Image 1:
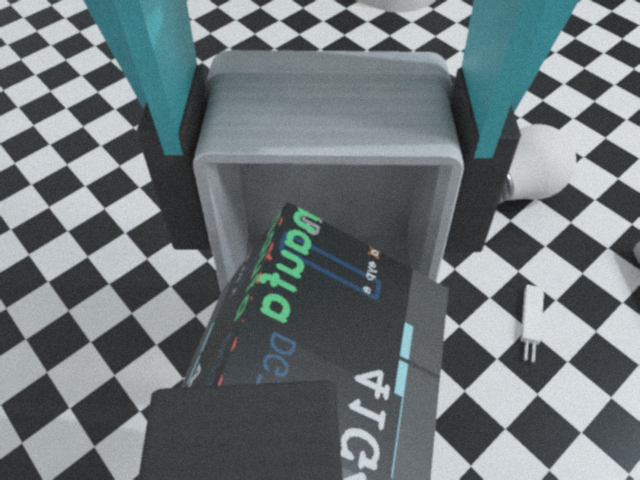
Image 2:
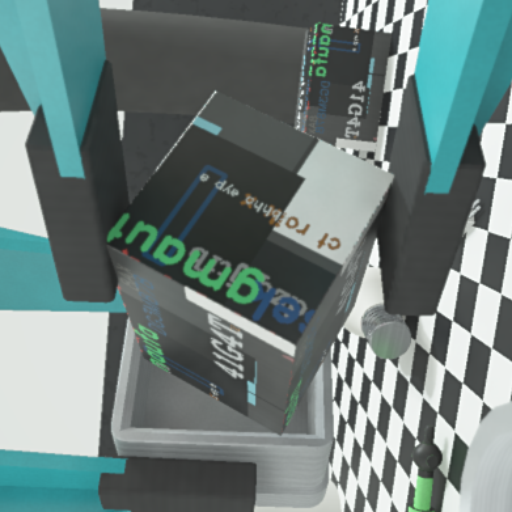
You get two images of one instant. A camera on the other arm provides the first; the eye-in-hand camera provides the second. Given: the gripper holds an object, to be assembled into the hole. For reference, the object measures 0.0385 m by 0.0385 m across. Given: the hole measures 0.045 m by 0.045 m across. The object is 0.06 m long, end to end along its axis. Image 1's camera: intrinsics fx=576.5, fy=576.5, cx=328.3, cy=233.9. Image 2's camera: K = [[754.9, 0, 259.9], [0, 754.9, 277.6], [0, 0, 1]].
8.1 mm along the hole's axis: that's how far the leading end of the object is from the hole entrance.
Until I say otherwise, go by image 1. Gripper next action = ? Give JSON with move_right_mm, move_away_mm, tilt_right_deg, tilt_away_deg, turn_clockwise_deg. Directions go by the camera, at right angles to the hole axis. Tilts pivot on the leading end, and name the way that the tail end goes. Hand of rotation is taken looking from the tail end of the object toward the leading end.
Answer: {"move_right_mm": 0.1, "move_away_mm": -5.9, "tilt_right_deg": 12, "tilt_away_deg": 1, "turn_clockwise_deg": -28}
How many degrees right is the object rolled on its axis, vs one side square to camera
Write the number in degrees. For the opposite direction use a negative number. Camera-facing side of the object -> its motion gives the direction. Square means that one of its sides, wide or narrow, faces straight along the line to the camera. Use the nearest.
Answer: 19
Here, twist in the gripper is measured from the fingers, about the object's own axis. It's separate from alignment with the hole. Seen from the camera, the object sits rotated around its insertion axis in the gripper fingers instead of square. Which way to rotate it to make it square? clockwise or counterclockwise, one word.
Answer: counterclockwise
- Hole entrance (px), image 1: [327, 245]
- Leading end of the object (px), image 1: [327, 289]
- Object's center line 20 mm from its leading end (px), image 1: [306, 366]
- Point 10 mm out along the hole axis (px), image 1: [327, 280]
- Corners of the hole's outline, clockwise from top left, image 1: [215, 170], [441, 172], [414, 303], [239, 302]
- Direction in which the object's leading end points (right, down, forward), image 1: [0.21, -0.72, 0.67]
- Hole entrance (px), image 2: [227, 348]
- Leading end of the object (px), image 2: [251, 332]
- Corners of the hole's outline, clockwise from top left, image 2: [150, 275], [313, 282], [316, 431], [129, 423]
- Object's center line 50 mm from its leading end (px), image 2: [252, 235]
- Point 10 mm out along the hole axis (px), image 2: [227, 326]
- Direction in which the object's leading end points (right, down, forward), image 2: [-0.01, 0.43, 0.90]
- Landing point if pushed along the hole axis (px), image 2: [250, 349]
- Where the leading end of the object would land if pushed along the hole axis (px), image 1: [327, 261]
